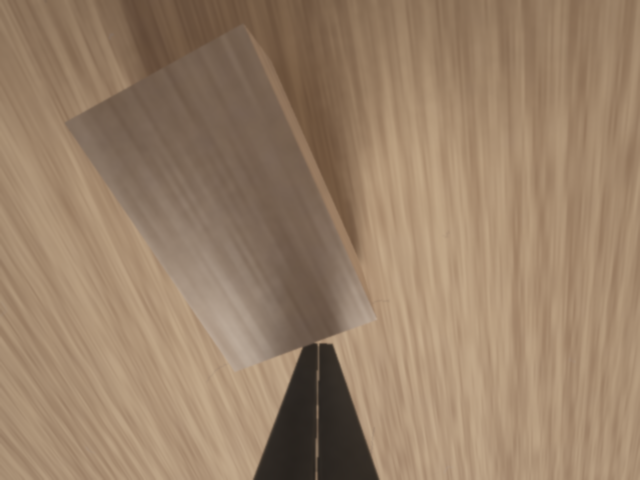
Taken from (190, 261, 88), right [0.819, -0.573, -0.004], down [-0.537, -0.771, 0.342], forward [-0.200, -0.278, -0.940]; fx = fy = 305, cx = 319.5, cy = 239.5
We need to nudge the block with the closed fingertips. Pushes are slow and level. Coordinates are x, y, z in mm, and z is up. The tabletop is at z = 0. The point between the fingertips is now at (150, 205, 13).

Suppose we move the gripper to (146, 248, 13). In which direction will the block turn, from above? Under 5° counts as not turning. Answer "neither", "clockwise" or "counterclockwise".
clockwise

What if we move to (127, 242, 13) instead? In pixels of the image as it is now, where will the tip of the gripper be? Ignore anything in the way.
(181, 316)

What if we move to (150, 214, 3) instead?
(302, 325)

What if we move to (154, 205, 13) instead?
(329, 357)
